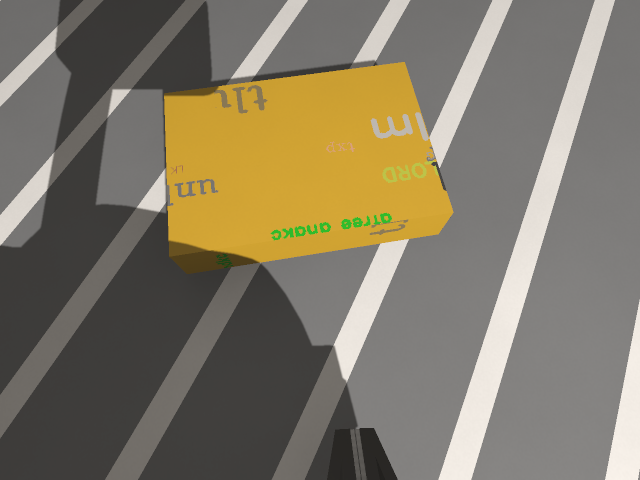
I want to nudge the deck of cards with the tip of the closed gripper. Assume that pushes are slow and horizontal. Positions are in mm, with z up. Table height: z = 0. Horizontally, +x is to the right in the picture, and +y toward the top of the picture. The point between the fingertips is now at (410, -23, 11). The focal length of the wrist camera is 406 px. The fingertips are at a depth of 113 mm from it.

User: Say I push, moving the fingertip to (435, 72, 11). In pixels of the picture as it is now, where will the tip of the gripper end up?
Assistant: (414, 154)

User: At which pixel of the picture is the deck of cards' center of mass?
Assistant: (300, 163)

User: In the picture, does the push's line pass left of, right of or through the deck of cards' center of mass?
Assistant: Right of it

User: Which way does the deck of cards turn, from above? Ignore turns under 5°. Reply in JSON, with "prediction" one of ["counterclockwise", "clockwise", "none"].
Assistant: {"prediction": "counterclockwise"}
